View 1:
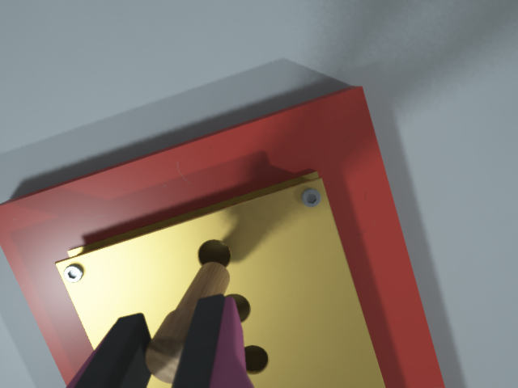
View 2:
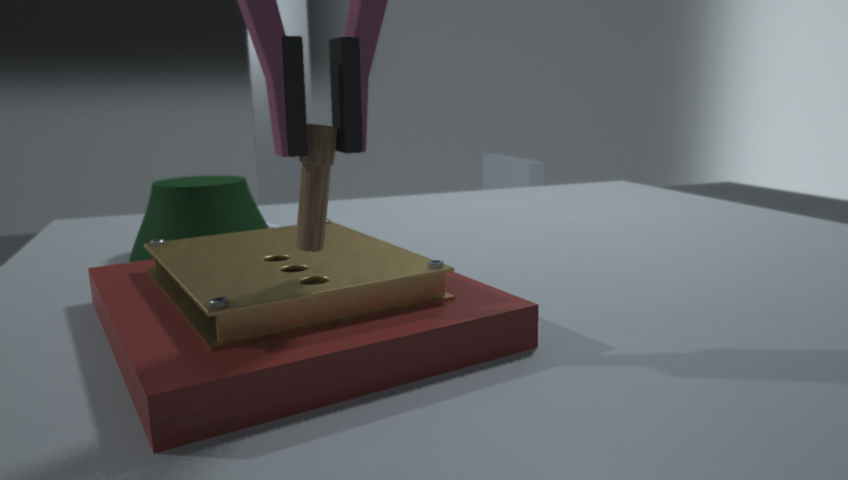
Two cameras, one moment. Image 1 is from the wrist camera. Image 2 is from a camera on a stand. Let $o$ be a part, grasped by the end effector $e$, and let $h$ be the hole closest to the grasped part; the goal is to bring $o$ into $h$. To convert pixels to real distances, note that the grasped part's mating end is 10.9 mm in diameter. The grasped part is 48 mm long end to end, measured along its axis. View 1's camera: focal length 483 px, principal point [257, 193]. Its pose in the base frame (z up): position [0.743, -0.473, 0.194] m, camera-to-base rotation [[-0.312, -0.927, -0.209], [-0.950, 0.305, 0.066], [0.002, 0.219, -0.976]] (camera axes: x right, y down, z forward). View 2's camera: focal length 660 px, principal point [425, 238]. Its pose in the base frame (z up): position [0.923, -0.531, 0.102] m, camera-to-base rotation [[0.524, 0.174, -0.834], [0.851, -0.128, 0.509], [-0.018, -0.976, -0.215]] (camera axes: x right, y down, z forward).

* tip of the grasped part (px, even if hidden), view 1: [214, 276]
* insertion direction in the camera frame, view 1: [0.00, -0.22, 0.98]
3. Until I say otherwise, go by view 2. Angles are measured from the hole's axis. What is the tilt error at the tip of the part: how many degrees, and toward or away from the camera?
3° toward the camera
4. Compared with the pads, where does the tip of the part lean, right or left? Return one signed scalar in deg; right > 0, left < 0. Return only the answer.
-8
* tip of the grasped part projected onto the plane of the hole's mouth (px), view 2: [311, 278]
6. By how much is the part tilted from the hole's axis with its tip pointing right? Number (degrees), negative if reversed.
-8
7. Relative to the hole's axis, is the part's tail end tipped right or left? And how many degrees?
8 degrees right
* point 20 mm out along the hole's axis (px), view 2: [311, 229]
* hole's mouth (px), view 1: [214, 255]
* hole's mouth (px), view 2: [314, 280]
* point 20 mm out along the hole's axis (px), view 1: [208, 277]
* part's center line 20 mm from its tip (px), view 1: [199, 305]
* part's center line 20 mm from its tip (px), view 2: [313, 198]
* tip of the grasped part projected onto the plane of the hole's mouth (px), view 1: [217, 263]
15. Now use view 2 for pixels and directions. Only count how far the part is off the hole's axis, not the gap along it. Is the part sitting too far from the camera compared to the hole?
Yes
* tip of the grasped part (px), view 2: [309, 249]
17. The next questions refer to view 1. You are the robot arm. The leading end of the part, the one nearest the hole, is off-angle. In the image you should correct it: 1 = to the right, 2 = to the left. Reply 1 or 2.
2
